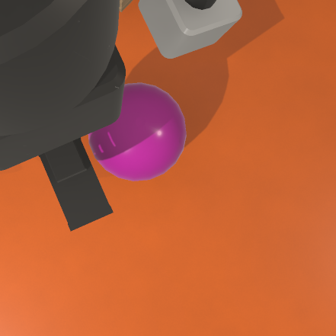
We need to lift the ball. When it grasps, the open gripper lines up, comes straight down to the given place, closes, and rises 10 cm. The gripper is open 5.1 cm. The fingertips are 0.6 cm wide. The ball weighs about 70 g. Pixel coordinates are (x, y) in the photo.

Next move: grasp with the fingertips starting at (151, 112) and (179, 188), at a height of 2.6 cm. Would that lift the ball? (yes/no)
no
